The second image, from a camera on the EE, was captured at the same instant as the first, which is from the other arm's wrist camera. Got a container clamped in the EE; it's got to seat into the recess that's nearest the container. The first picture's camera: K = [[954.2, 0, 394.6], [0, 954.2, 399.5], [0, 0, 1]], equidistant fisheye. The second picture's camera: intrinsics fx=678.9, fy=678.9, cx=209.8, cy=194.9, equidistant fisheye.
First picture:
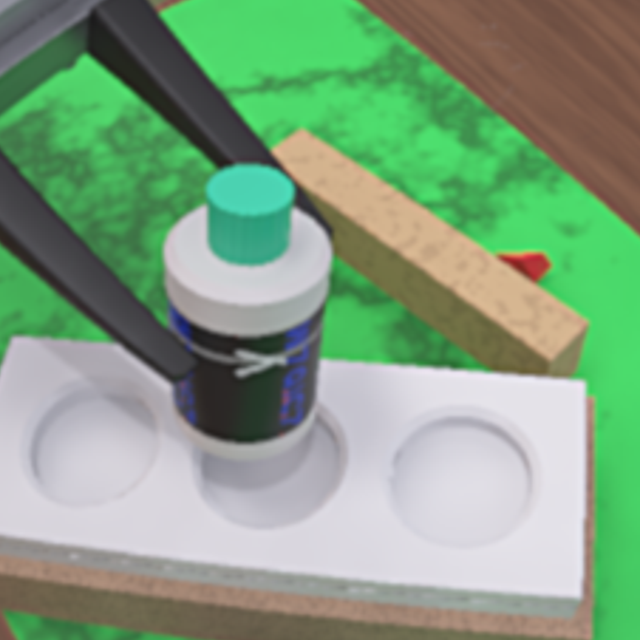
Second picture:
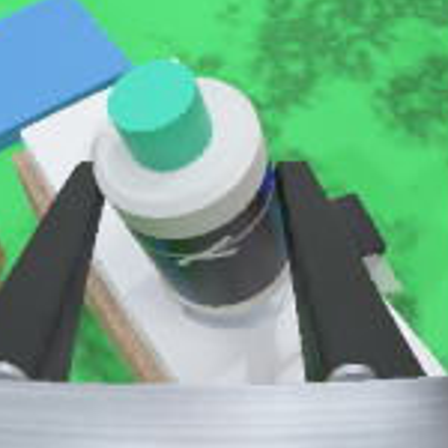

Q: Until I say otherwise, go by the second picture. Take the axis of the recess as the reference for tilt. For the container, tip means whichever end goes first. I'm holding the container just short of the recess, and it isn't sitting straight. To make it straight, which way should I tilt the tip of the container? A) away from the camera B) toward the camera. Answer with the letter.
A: B
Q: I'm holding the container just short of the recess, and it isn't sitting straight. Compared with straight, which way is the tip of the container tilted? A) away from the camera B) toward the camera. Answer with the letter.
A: A
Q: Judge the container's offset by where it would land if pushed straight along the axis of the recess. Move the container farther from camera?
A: Yes
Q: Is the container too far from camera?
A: No
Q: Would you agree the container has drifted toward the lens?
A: Yes
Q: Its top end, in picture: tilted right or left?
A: left
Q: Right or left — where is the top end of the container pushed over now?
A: It is pushed over to the left.
